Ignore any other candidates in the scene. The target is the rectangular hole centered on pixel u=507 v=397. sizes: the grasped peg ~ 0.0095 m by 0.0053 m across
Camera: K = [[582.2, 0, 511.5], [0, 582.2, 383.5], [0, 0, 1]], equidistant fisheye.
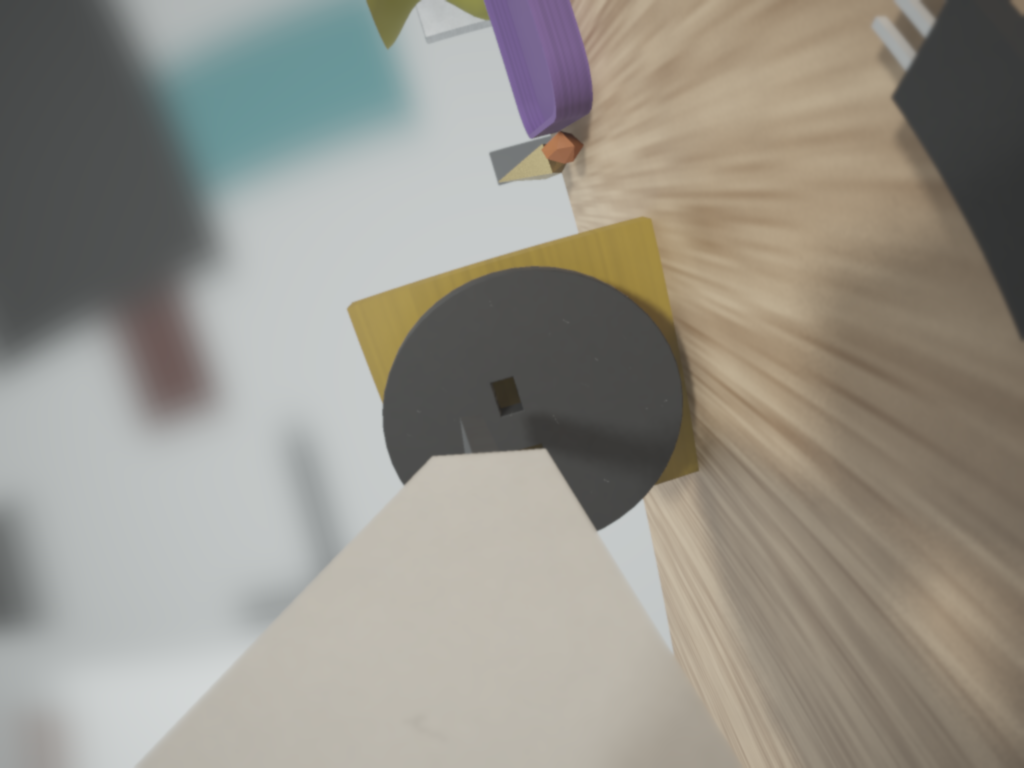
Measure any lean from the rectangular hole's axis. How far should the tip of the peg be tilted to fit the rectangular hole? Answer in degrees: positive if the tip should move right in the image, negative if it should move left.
+6°

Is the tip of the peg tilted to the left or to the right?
The tip is tilted to the left.

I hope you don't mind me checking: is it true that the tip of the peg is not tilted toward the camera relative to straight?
Yes

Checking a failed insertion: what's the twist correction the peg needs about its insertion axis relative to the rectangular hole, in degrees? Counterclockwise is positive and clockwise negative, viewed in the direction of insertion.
11°

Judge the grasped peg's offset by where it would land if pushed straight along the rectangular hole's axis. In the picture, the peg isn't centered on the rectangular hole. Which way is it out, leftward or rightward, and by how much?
Leftward, 10.0 mm

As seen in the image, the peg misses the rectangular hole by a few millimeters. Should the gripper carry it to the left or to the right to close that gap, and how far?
To the right, 10.0 mm

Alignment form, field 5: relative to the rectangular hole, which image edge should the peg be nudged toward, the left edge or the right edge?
Right edge
